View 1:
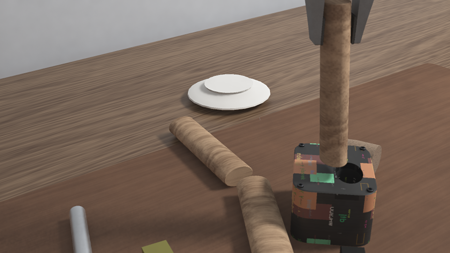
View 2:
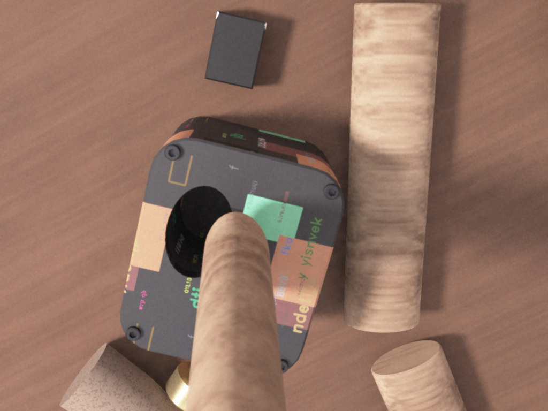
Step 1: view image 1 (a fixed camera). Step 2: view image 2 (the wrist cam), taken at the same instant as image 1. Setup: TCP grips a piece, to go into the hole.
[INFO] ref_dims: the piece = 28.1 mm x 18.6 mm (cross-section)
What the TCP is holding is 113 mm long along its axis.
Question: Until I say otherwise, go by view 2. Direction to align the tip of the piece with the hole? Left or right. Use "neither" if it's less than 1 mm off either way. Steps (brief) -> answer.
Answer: Tip at (236, 257), hole at (199, 232)
Gap along the axis ≈ 9.9 mm
Pushed straight in, it lands at (238, 245)
Its miss has a component of 40.8 px right
Scale that way ≈ 3.36 px/mm
Offset = 40.8 / 3.36 = 12.1 mm
=> left

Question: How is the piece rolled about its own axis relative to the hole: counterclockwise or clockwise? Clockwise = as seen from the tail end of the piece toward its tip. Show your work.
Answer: Across its tip, its midline runs from (206, 258) to (267, 256)
Matched to the hole, that would run from (206, 250) to (266, 263)
So it's rolled about 15° counterclockwise
=> counterclockwise

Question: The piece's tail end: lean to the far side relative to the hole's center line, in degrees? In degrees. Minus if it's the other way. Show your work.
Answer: If it were straight, the piece would be seen about 21° from end-on
It's seen about 25° from end-on
Its tail end leans 25 - 21 = 4° to the far side, so its tip points to the near side
=> 4

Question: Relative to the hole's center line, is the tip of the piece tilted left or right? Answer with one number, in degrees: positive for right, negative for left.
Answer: -3

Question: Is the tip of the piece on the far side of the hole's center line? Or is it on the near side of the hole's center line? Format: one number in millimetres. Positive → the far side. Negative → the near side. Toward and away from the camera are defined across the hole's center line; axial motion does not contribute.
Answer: 1.5

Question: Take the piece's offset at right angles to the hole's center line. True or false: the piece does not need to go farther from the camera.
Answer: True

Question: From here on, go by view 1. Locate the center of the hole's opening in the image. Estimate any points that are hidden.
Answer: (349, 172)

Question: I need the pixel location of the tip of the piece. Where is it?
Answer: (333, 159)

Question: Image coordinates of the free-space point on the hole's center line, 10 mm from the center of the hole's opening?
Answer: (350, 160)

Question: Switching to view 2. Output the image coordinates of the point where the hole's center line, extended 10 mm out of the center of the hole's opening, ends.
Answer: (195, 243)

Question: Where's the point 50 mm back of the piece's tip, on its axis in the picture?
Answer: (236, 358)

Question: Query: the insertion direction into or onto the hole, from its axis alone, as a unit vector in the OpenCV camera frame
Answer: [-0.02, -0.27, 0.96]

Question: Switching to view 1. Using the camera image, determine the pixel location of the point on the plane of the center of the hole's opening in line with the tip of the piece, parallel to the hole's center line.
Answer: (332, 170)

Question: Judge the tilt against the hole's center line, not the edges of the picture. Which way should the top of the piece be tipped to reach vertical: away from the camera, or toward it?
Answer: toward

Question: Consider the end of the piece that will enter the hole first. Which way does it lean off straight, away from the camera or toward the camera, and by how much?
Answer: Toward the camera, 4°
